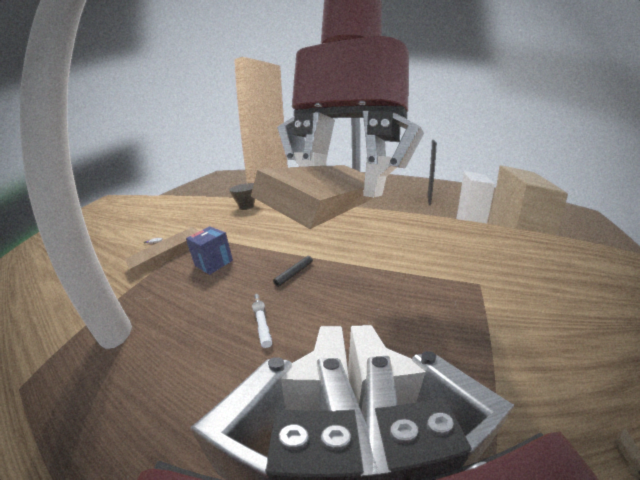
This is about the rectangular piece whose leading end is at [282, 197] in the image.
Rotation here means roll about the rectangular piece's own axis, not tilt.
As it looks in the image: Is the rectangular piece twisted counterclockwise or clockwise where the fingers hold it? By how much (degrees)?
19° clockwise
